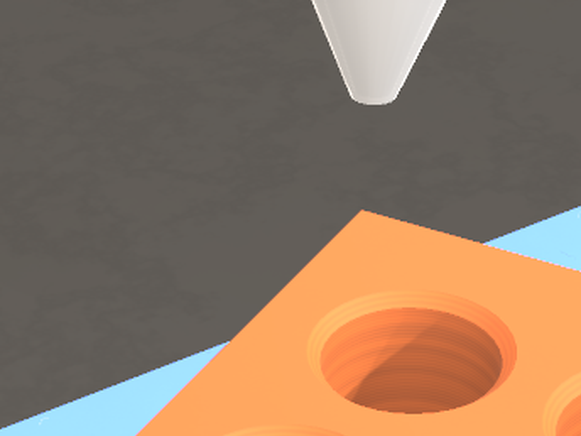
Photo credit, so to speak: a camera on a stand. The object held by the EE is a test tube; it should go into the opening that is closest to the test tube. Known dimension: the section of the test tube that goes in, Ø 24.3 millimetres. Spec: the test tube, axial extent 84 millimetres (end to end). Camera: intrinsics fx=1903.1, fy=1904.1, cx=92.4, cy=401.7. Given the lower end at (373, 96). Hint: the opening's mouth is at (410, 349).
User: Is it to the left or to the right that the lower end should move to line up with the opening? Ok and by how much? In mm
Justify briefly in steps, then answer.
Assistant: Lower end at (373, 96), opening at (410, 349)
Gap along the axis ≈ 39.3 mm
Pushed straight in, it lands at (371, 329)
Its miss has a component of 39.2 px to the left
Scale that way ≈ 6.86 px/mm
Offset = 39.2 / 6.86 = 5.7 mm
Answer: 5.7 mm right
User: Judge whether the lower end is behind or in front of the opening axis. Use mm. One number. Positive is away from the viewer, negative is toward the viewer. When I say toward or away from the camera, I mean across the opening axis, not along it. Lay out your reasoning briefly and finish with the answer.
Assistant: Lower end at (373, 96), opening at (410, 349)
Gap along the axis ≈ 39.3 mm
Pushed straight in, it lands at (371, 329)
Its miss has a component of 18.8 px away from the viewer
Scale that way ≈ 4.03 px/mm
Offset = 18.8 / 4.03 = 4.7 mm
Answer: 4.7
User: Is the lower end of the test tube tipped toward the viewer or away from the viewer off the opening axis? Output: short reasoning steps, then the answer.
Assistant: If it were straight, the test tube would be seen about 61° from end-on
It's seen about 68° from end-on
Its back end leans 68 - 61 = 7° away from the viewer, so its lower end points toward the viewer
Answer: toward
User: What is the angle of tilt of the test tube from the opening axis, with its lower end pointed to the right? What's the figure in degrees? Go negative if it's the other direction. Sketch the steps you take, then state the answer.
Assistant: Lower end at (373, 96)
10 mm back along its center line: (376, 25)
If it were straight, that would be at (373, 29)
The difference has a component of 2.9 px to the right
At about 7.59 px/mm, that's 2.9 / 7.59 = 0.4 mm
Its back end leans asin(0.4 / 10) = 2° that way, so its lower end points to the left
Answer: -2
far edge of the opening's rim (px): (410, 297)
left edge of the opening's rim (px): (320, 348)
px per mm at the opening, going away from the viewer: 4.1
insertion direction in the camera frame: [0.08, 0.78, 0.61]
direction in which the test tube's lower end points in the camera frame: [0.03, 0.86, 0.52]
